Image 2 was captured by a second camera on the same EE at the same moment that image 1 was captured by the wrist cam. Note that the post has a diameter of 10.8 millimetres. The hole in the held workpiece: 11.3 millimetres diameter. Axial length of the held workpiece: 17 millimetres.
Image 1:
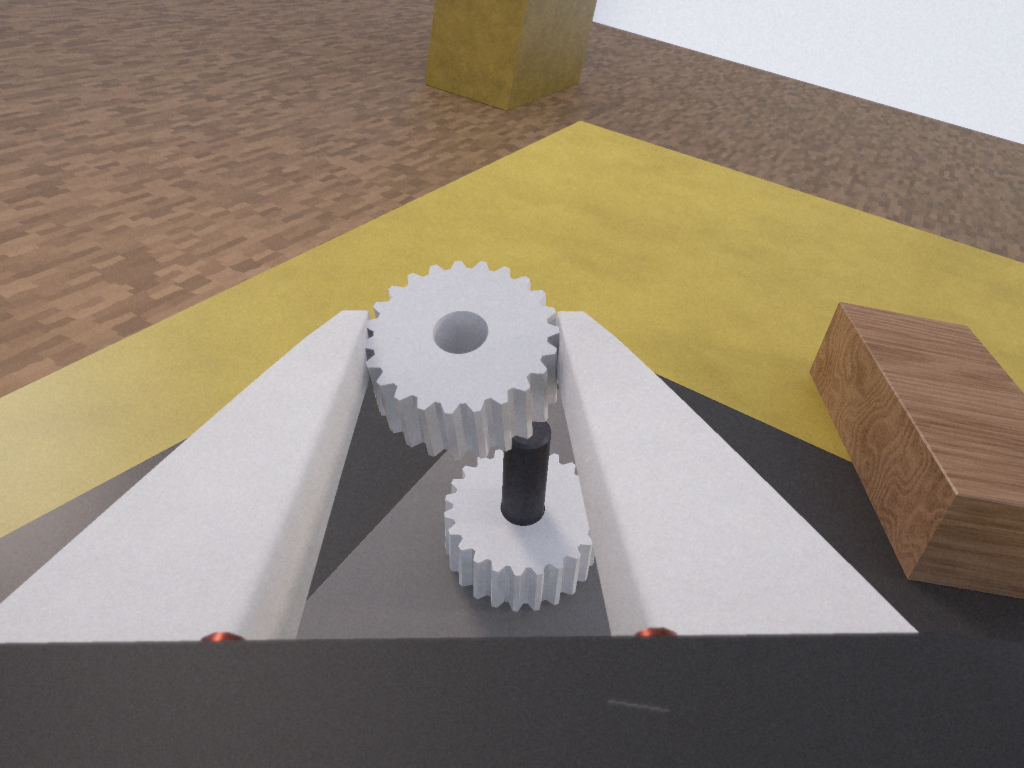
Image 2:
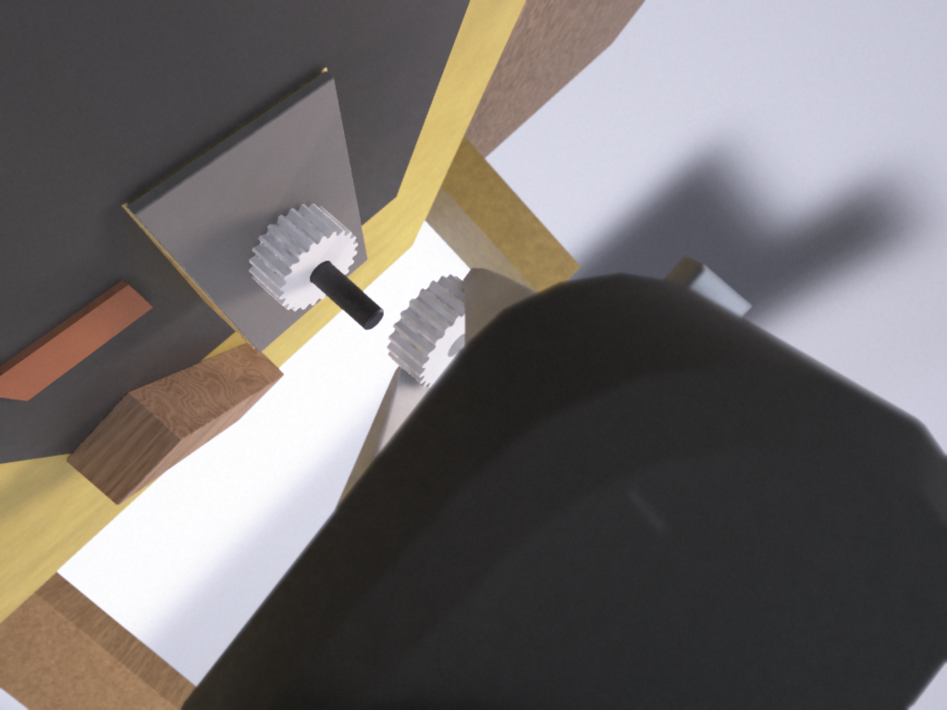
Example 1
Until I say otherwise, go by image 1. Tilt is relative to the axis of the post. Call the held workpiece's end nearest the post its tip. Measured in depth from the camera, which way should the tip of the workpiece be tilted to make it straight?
Toward the camera
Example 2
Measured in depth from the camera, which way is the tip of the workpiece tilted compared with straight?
Away from the camera
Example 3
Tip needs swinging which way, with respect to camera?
Toward the camera.
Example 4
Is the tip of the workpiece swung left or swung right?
It's swung right.
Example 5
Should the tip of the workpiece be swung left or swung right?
It should be swung left.
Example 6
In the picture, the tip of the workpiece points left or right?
right
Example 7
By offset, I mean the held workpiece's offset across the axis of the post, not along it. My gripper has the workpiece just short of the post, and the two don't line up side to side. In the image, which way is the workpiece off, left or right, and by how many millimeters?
Left, 13.7 mm
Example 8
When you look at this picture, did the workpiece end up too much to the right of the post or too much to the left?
left
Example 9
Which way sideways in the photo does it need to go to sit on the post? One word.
right
